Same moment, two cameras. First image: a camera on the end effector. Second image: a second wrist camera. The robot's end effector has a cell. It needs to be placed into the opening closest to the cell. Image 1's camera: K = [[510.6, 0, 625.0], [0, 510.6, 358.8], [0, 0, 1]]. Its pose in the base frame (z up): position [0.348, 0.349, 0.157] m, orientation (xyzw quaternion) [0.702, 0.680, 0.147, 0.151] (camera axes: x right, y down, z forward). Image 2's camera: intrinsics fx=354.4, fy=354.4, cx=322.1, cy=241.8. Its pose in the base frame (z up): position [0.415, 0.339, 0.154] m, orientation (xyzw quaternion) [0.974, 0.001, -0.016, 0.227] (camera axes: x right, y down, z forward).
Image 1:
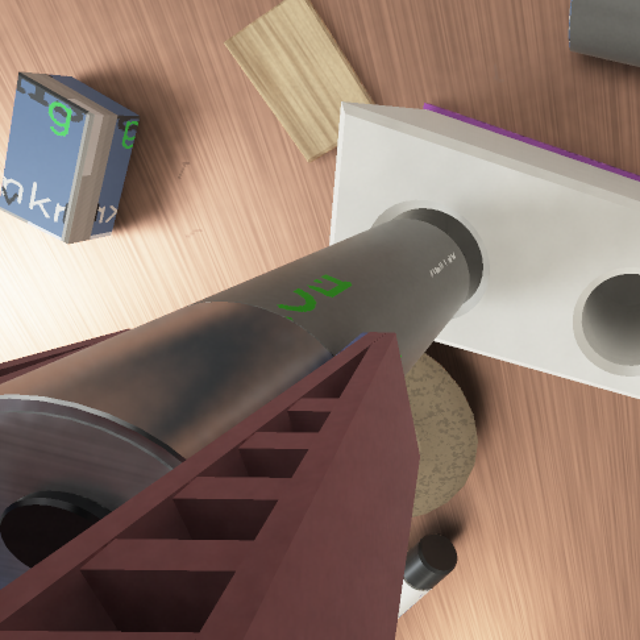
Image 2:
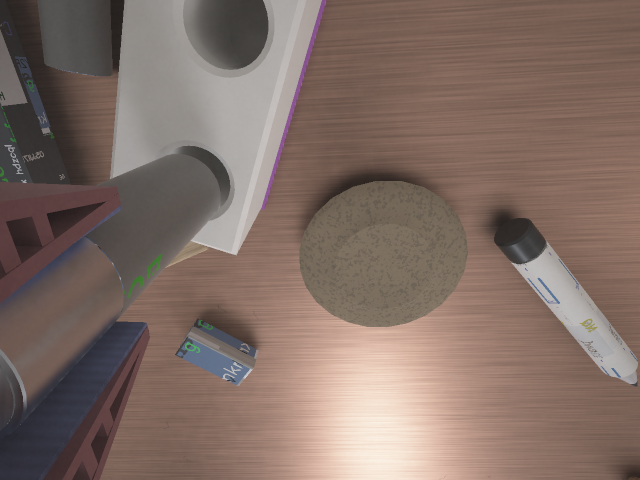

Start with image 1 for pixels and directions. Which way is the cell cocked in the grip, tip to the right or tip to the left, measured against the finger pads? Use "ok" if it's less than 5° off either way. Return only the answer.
ok

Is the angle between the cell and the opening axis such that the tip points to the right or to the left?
Left
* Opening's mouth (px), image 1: (428, 263)
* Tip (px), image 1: (415, 273)
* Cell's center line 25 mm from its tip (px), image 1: (359, 316)
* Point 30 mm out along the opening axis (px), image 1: (360, 310)
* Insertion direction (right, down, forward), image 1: [0.00, -0.41, 0.91]
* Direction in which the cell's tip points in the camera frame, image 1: [-0.04, -0.41, 0.91]
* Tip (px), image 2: (184, 191)
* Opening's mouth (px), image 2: (192, 183)
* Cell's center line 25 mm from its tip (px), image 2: (139, 222)
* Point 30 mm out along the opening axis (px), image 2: (145, 222)
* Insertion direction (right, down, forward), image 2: [0.03, -0.44, 0.90]
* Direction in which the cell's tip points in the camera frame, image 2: [0.03, -0.41, 0.91]
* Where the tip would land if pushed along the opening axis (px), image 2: (193, 183)
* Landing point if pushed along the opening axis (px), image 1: (428, 264)

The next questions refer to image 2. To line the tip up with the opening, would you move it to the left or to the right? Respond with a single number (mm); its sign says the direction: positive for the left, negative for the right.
0
